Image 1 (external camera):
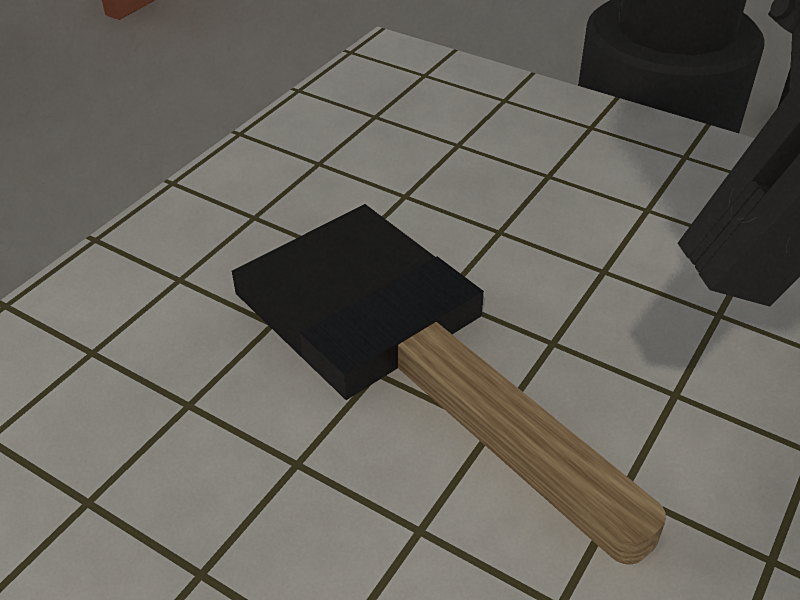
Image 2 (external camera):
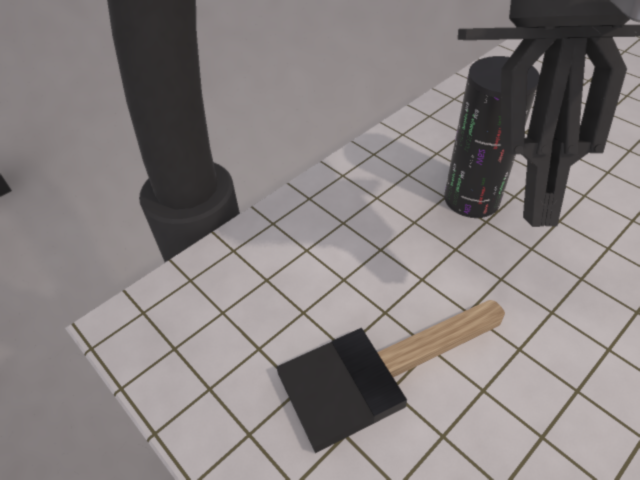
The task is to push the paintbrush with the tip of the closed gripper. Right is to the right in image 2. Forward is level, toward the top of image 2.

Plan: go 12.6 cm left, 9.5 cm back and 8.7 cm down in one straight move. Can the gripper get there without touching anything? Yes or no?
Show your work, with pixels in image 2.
Path of the gripper's tip: (539, 221) to (343, 428)
Height above the table: 11.4 cm to 2.7 cm
Nothing is in the way.
Answer: Yes
